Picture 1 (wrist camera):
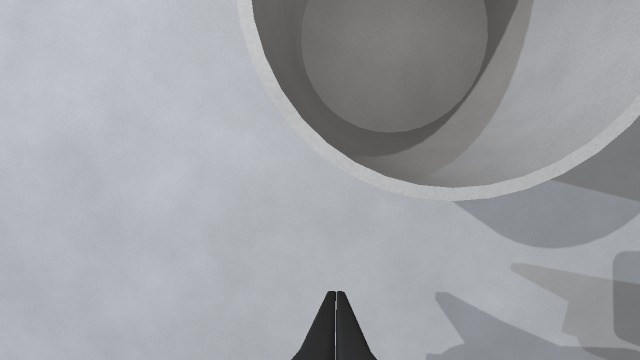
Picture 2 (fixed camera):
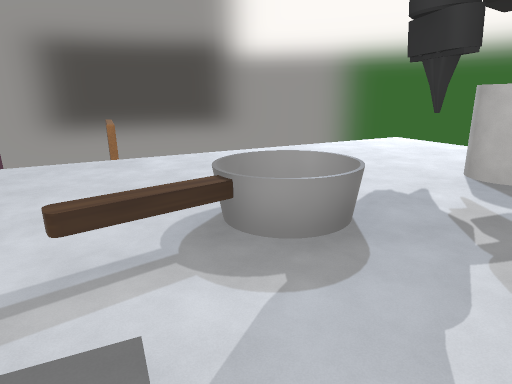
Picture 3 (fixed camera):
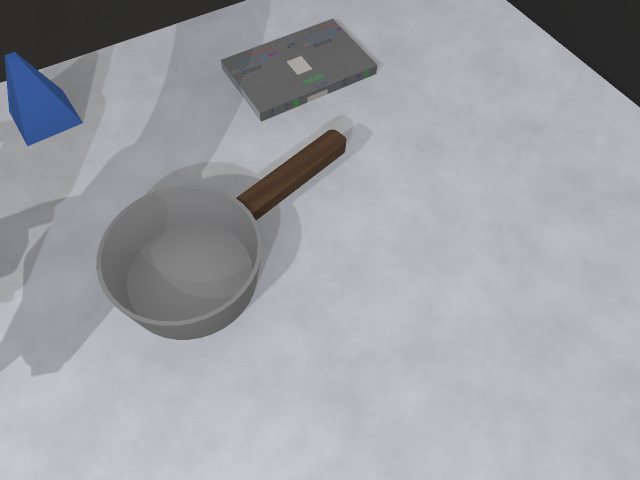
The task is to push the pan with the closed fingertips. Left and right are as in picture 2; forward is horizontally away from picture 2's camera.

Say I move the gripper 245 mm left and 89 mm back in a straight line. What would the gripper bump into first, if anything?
Nothing
